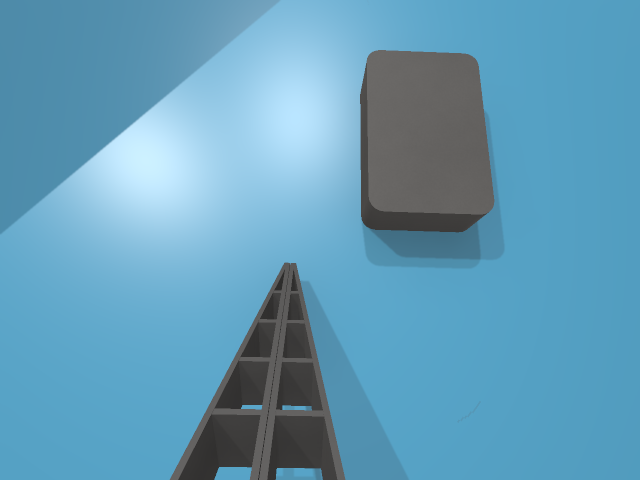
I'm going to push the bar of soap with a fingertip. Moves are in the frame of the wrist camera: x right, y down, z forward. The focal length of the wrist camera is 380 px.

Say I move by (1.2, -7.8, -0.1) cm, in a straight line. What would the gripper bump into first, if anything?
Nothing

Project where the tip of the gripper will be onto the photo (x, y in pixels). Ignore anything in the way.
(315, 102)
